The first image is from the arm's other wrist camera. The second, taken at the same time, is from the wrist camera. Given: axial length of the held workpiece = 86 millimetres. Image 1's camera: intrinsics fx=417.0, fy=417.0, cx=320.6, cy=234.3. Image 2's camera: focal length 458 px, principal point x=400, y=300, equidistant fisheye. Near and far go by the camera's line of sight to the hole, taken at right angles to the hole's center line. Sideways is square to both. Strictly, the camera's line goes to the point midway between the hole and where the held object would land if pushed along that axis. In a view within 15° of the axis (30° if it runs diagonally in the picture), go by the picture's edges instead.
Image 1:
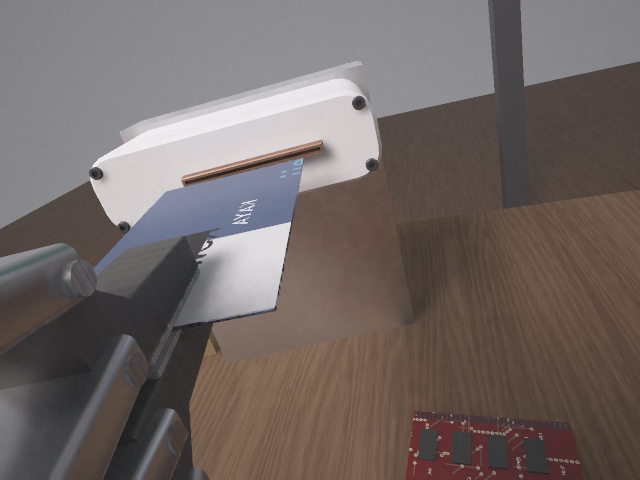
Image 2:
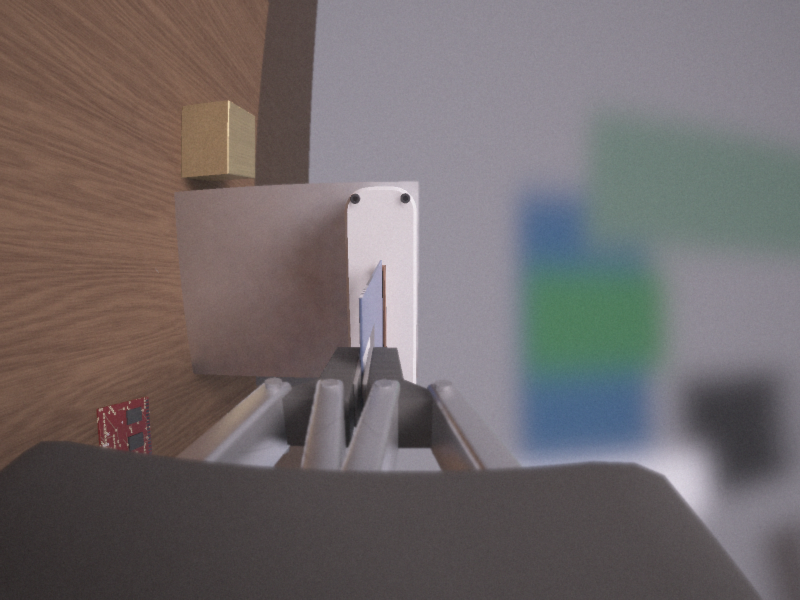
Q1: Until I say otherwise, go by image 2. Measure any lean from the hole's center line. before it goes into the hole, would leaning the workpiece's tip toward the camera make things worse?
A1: no
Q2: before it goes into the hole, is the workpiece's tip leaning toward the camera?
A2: no
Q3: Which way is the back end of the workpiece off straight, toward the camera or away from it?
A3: Toward the camera, by 2°.
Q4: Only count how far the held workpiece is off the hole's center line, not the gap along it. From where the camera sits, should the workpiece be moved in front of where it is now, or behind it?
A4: behind
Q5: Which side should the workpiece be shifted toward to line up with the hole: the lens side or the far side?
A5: the far side
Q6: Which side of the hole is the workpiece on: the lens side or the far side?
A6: the lens side
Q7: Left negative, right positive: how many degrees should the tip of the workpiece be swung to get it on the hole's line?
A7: -2°
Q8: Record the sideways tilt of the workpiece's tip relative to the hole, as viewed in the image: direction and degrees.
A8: Right, 2°
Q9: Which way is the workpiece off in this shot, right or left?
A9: It's off to the left.
